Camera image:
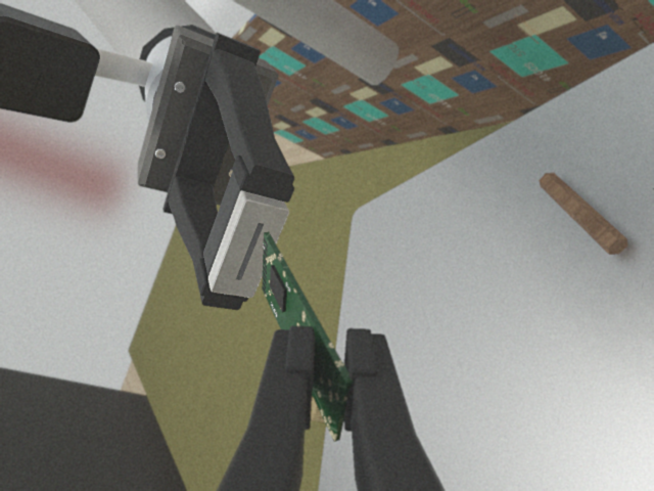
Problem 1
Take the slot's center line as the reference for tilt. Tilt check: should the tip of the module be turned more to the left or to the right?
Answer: right
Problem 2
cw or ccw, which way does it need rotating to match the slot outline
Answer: cw
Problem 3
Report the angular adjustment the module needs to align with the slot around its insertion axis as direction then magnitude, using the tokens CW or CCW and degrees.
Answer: CW 20
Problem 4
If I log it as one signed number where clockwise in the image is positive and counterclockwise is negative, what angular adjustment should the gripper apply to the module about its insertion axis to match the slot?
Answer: 20°
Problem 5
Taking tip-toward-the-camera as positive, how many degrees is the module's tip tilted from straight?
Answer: 6 degrees
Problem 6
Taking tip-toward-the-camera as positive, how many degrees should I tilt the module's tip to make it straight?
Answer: -6 degrees
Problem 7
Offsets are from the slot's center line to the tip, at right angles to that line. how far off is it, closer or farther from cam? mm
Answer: closer, 2.3 mm
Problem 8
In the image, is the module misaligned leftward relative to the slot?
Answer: No
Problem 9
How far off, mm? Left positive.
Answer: -3.5 mm
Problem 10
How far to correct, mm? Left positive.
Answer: 3.5 mm
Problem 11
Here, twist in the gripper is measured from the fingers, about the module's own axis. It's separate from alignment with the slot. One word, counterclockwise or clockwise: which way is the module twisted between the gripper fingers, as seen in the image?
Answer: clockwise
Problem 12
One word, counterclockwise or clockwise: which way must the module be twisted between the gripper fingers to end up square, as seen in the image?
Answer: counterclockwise
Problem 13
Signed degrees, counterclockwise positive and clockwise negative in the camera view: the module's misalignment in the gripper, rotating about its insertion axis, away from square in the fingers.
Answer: -3°
